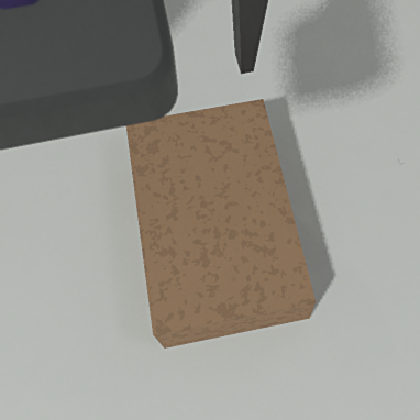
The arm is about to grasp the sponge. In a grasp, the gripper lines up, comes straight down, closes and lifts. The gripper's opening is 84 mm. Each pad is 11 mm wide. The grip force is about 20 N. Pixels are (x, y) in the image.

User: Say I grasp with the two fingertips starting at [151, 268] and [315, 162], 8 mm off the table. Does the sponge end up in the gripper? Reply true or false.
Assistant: false
